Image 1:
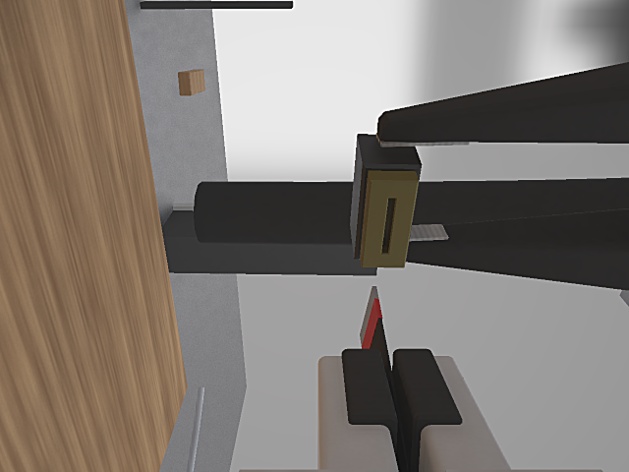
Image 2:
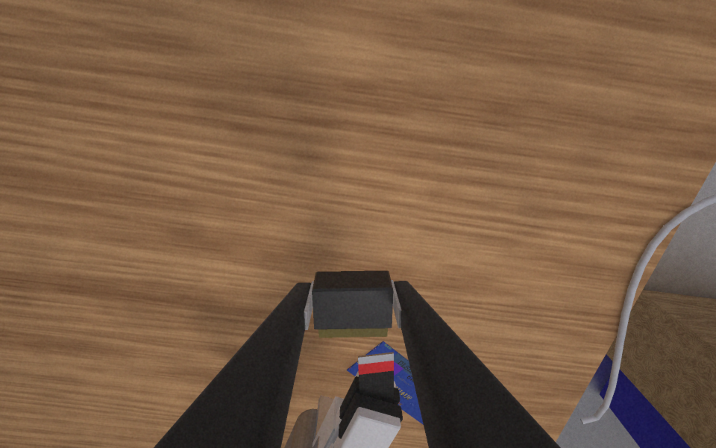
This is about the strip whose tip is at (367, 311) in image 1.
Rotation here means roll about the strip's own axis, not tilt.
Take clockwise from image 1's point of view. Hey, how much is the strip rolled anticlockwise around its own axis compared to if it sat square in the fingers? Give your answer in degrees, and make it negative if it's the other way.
-7
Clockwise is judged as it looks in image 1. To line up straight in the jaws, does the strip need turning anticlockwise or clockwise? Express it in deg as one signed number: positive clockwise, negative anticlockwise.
-7
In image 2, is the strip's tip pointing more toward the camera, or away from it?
Toward
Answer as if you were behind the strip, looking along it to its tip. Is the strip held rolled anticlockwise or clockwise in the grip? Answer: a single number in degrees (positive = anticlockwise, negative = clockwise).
-7
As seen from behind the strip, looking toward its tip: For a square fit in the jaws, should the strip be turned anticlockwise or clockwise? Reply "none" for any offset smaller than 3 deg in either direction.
Anticlockwise
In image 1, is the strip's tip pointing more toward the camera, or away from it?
Away
